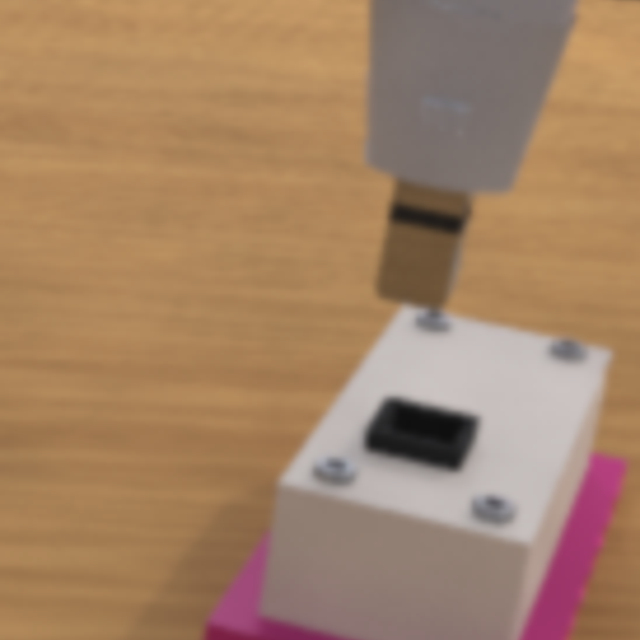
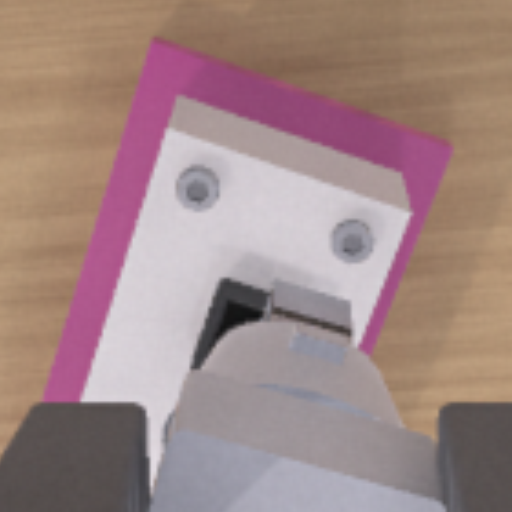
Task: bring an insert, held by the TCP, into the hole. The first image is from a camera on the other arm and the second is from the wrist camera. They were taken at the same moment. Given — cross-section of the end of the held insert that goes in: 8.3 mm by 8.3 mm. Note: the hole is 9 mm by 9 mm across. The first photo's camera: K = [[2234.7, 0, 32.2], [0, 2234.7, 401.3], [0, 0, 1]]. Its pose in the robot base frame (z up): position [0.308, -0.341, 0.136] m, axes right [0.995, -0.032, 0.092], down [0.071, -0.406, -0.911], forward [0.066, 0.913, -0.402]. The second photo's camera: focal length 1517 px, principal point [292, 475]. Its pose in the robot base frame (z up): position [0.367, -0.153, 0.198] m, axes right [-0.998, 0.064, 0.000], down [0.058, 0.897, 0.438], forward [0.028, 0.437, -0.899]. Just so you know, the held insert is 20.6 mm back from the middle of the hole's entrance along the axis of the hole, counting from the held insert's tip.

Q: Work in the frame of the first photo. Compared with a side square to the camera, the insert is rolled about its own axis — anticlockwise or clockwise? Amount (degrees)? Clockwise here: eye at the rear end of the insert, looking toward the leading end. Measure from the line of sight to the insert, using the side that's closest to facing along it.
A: Can't tell exactly from this view: probably between 22° clockwise and 9° anticlockwise. A closer look or another angle would help.
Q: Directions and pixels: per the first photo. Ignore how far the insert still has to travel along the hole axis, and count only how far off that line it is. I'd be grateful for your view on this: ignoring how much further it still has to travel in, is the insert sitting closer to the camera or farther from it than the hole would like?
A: closer
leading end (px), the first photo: [414, 295]
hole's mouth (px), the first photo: [423, 422]
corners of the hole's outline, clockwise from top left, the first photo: [396, 402], [466, 418], [451, 444], [381, 427]
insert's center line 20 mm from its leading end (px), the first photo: [446, 133]
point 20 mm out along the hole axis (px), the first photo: [450, 274]
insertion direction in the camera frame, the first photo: [-0.09, 0.91, 0.40]
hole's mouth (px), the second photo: [252, 345]
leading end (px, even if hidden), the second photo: [301, 322]
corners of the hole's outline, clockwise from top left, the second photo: [228, 300], [299, 324], [274, 388], [205, 366]
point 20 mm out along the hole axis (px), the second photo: [247, 411]
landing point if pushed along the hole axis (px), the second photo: [300, 261]
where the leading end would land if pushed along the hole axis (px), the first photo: [386, 453]
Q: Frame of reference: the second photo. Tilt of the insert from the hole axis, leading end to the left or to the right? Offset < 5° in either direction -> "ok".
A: ok
